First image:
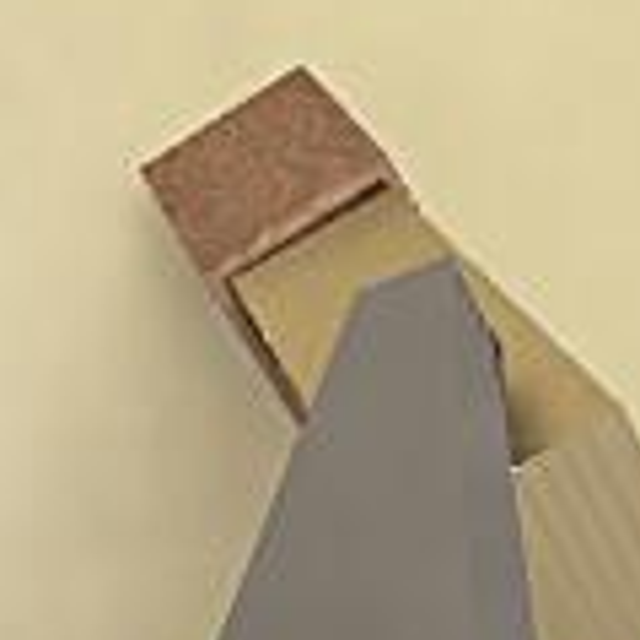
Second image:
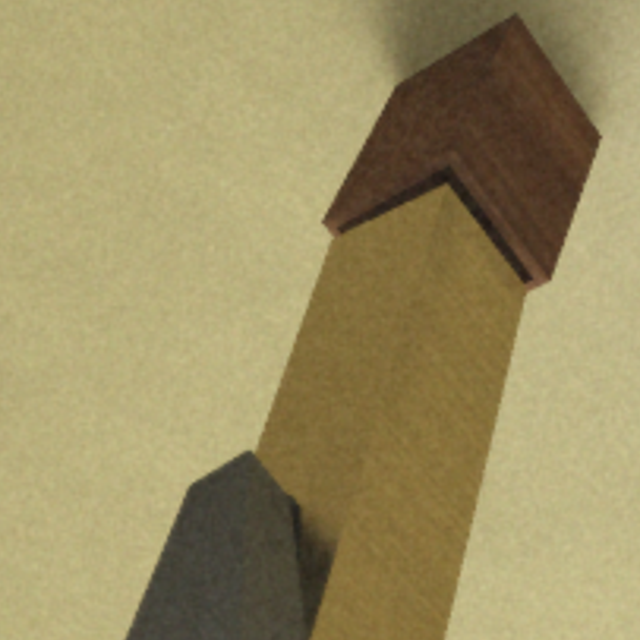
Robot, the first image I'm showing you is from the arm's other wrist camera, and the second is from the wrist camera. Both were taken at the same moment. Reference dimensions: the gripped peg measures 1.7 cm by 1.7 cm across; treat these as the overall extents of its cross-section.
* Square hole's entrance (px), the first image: (348, 302)
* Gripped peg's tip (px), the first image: (354, 311)
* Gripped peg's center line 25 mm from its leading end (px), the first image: (415, 388)
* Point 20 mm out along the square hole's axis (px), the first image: (406, 381)
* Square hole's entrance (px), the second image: (434, 253)
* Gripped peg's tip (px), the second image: (429, 263)
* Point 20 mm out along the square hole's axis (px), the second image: (390, 350)
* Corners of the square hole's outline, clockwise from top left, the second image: (336, 227), (449, 164), (534, 279), (420, 334)
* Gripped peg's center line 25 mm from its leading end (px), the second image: (386, 406)
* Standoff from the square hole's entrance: 2.4 mm
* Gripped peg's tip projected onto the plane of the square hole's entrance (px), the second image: (434, 253)
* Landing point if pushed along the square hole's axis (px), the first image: (348, 303)
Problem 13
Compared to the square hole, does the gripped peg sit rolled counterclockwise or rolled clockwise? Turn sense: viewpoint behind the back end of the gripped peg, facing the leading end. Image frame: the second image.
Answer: Clockwise
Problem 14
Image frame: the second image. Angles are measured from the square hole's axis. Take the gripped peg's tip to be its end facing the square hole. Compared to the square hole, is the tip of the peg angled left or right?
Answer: Left.
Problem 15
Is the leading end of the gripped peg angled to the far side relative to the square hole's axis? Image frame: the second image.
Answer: No
